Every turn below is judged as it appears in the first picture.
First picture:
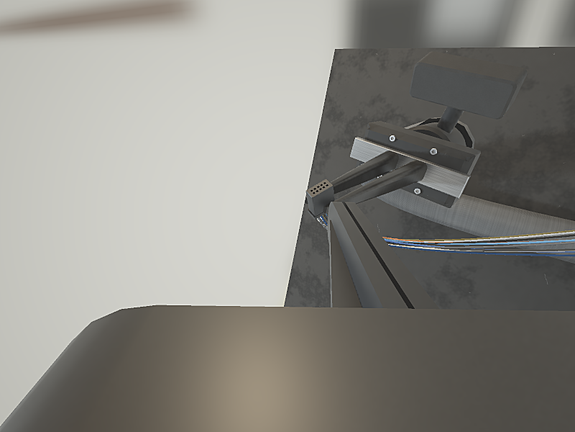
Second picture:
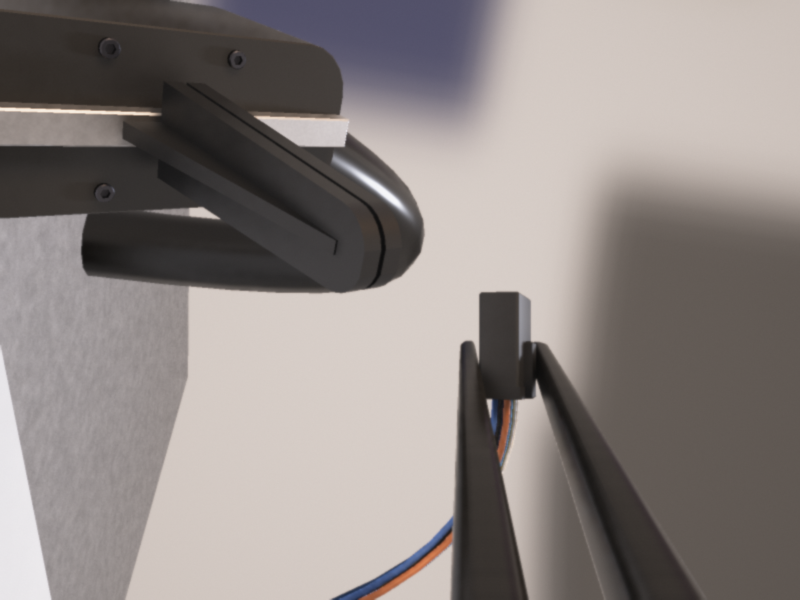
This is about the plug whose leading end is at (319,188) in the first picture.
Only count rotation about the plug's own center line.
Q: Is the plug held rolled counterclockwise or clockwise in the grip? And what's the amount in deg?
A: clockwise, 19°
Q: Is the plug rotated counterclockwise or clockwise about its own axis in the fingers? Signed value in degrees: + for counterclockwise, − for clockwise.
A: -19
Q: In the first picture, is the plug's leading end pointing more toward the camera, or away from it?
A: toward
